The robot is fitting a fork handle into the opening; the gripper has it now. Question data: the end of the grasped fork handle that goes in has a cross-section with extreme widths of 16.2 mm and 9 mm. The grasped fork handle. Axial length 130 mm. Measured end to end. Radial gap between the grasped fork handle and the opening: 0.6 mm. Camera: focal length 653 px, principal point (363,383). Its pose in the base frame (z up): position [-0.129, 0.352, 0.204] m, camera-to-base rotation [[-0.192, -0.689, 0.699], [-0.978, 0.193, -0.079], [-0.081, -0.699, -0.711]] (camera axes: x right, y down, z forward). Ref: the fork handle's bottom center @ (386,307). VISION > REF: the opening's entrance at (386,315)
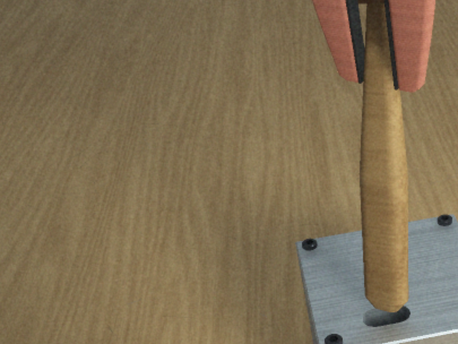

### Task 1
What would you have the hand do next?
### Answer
Tilt the fork handle's top 2 degrees to the left and 12 degrees nearer to the camera, pivoting on its bottom. Turn it 43 degrees anticlockwise, as seen from its top. Shift the fork handle 0.9 mm nearer to the camera. Then slide it straight in.
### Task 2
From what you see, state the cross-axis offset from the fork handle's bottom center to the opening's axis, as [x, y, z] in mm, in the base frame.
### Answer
[-0.8, 0.6, 0.0]
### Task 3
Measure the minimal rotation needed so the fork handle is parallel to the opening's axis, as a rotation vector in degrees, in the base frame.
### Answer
[-4, -11, 0]
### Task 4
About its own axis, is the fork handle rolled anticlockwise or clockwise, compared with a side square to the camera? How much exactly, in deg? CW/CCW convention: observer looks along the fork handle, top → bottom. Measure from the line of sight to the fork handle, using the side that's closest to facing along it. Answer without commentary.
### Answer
Clockwise, 32 degrees
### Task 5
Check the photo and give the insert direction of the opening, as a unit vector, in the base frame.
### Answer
[0.00, 0.00, -1.00]
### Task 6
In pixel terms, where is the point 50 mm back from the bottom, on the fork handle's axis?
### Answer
(383,162)
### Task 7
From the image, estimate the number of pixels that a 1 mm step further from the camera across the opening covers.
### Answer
1.8
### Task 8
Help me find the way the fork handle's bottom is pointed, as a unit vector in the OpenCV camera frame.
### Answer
[0.04, 0.83, 0.56]
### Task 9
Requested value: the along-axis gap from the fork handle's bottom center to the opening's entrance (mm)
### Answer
3.0 mm
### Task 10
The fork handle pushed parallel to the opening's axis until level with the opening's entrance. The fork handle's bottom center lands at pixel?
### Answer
(387,313)
